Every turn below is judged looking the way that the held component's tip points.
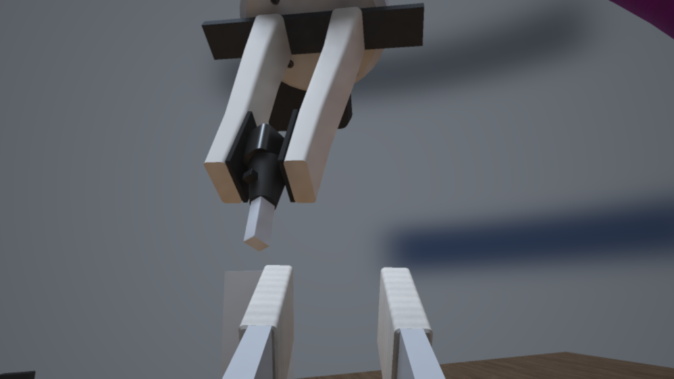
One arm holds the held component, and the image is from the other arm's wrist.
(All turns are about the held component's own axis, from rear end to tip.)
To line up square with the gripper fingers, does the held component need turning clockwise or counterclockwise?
counterclockwise
